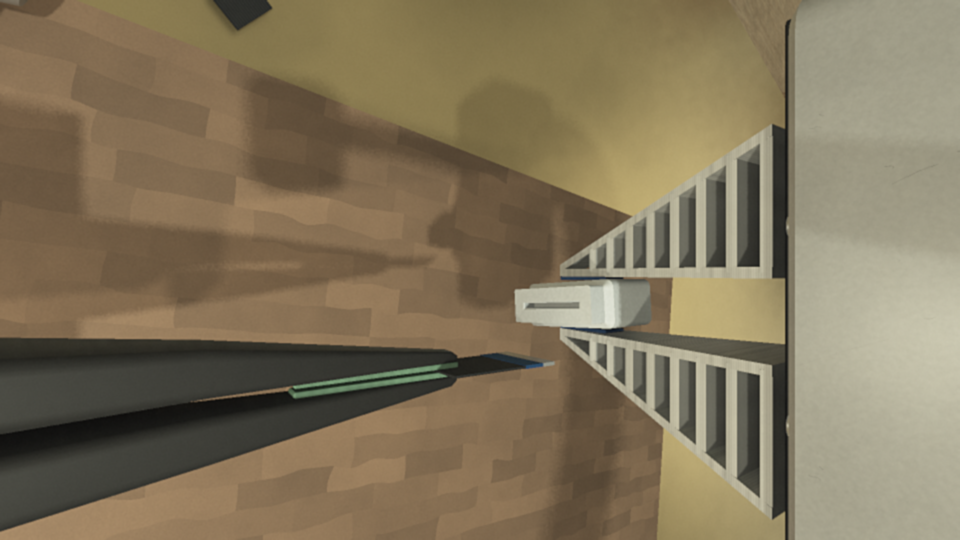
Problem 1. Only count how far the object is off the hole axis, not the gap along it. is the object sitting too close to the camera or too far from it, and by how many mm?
too far from the camera, 10.2 mm
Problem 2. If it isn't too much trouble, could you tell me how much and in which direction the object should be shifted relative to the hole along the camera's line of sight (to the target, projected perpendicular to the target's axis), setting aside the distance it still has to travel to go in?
10.2 mm toward the camera
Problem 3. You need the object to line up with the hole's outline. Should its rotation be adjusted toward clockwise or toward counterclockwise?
It should be adjusted toward counterclockwise.
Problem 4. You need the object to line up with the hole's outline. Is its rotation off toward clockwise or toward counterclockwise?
It's off toward clockwise.
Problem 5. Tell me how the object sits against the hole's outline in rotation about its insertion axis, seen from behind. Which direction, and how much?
Clockwise, 3 degrees
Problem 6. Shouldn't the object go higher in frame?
Yes
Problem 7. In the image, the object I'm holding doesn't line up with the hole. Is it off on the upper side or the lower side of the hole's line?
lower
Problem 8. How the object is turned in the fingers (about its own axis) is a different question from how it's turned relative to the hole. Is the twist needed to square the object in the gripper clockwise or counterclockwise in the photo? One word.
clockwise
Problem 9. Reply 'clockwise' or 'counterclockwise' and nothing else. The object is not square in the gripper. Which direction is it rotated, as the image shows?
counterclockwise
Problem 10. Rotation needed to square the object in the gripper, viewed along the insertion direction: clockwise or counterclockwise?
Clockwise
